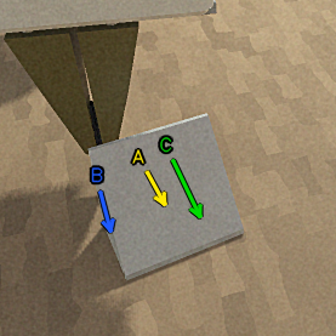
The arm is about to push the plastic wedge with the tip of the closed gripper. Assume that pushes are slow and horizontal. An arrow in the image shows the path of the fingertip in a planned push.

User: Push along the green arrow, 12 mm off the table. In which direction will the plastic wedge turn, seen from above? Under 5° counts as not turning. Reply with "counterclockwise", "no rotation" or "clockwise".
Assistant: clockwise
